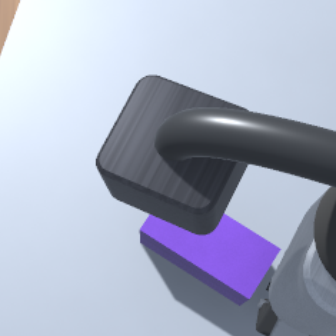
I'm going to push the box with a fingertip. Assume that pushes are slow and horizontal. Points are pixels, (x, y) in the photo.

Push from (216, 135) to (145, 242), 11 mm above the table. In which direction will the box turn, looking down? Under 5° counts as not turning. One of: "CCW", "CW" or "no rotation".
CCW
